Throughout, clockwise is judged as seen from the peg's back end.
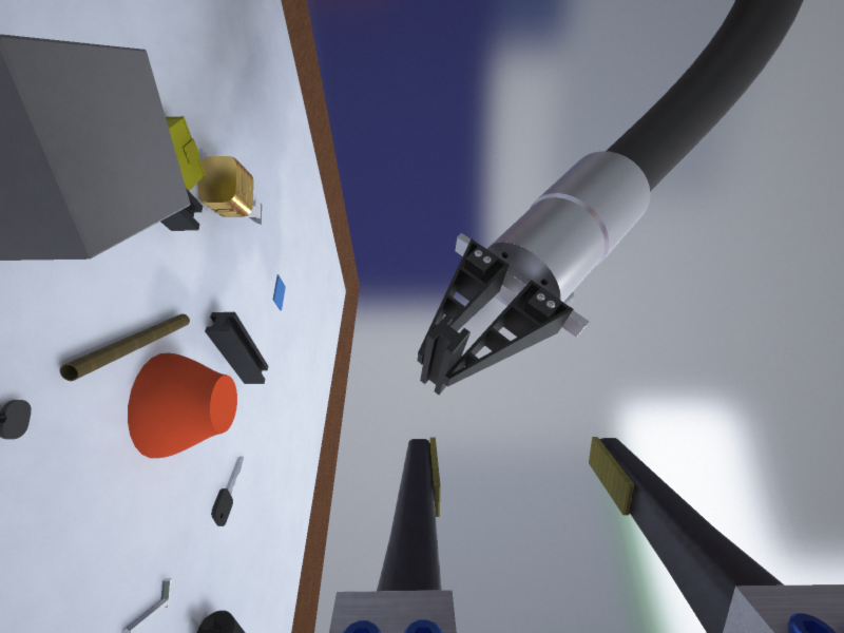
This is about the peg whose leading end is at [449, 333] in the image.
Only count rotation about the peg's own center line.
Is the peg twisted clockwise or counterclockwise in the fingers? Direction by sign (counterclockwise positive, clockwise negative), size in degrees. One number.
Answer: -4
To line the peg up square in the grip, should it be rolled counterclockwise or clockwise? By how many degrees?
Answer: counterclockwise, 4 degrees
